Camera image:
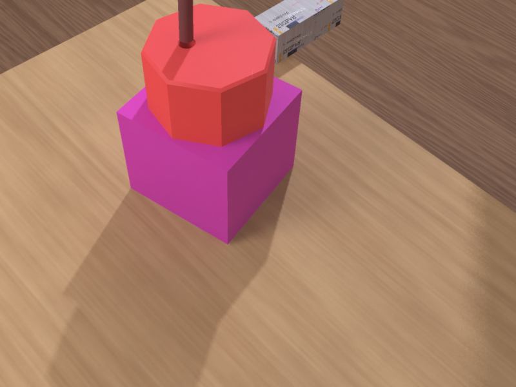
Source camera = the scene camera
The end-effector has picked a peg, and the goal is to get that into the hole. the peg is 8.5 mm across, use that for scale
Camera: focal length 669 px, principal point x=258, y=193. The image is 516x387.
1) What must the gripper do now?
It's lined up and straight, so slide it straight in.
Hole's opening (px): x=186, y=42
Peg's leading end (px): x=186, y=38
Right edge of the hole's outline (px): x=194, y=42
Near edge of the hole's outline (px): x=187, y=47
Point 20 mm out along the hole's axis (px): x=185, y=15
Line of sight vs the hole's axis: 50°
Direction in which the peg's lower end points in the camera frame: [-0.07, 0.60, 0.79]
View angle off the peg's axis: 50°
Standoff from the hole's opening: 3.2 mm
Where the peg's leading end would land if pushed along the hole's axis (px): x=186, y=42
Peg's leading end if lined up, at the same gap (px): x=186, y=38
